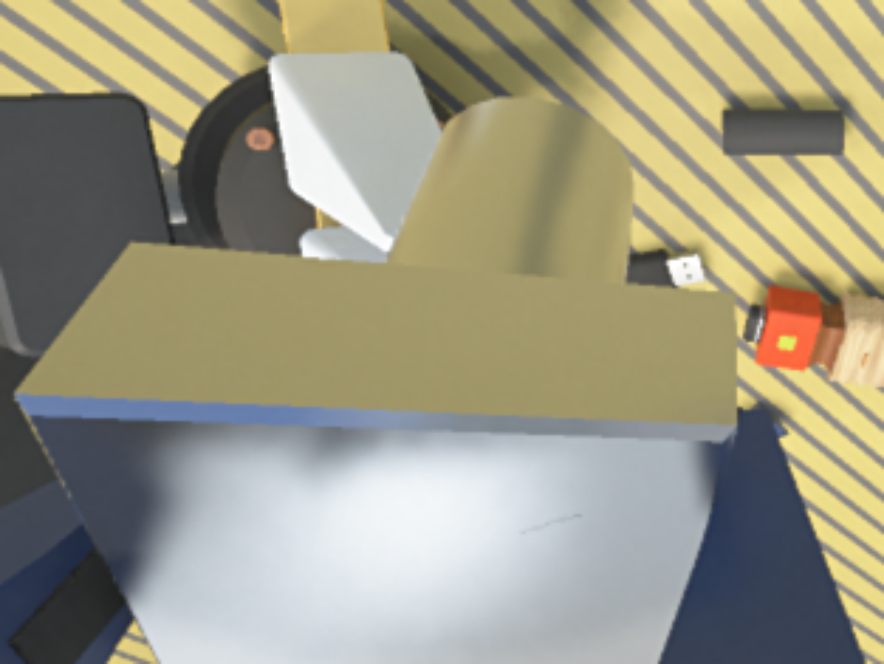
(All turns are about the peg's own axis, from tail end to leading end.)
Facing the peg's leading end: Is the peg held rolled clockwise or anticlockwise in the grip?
Anticlockwise
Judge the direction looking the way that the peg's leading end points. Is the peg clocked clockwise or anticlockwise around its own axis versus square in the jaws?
Clockwise
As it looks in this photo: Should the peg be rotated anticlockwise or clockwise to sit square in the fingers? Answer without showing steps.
Anticlockwise
